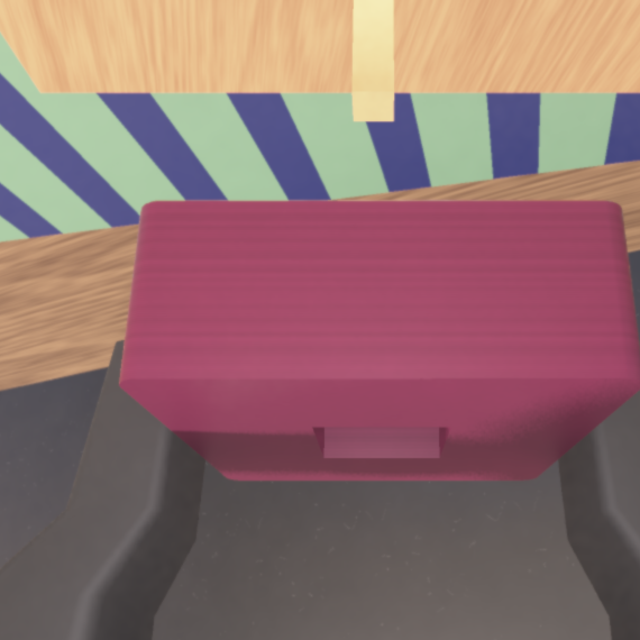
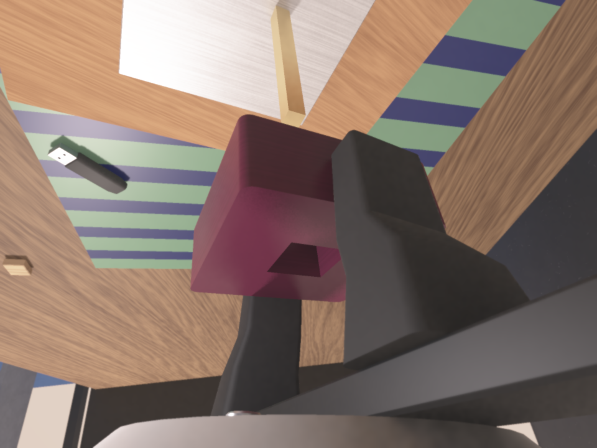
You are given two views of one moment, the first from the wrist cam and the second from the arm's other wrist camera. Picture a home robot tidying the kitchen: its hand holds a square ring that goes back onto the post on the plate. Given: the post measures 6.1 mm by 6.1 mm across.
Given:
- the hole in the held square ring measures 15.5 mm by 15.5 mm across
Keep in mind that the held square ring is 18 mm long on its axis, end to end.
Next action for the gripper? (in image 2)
It's lined up and straight, so slide it straight on.
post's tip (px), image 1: (373, 106)
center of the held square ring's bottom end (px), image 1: (381, 307)
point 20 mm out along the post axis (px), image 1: (372, 223)
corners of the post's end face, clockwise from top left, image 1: (352, 91), (394, 91), (393, 121), (353, 121)
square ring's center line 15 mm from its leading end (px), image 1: (381, 417)
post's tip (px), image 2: (293, 119)
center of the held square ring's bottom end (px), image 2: (300, 200)
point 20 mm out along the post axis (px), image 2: (299, 166)
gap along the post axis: 33.8 mm
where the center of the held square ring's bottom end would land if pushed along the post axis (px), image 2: (289, 115)
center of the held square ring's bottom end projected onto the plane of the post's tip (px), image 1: (381, 96)

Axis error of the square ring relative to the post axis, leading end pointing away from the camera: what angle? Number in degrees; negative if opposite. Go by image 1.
0

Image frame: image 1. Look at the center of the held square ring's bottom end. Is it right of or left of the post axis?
right

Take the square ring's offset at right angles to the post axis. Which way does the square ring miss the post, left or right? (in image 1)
right
